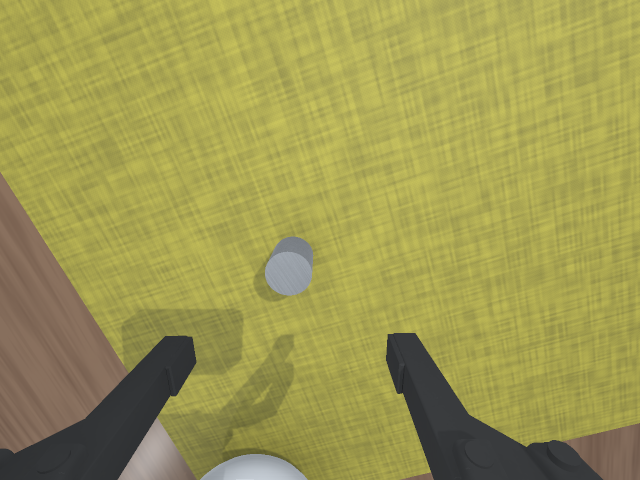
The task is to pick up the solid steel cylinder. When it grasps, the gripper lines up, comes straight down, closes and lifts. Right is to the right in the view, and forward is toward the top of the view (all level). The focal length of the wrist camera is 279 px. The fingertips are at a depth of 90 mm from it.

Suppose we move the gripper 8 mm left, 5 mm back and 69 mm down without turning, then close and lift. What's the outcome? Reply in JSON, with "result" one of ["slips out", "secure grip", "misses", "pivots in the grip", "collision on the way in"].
{"result": "misses"}

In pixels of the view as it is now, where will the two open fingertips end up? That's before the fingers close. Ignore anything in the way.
[233, 277] and [343, 275]

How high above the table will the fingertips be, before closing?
41 mm
